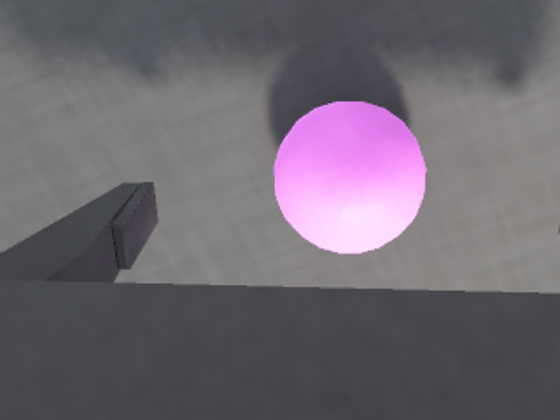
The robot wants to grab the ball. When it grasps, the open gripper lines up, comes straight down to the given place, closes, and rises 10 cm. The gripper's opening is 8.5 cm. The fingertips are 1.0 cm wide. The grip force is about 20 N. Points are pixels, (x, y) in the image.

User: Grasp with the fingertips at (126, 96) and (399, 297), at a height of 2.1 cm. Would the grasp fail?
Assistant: Yes.
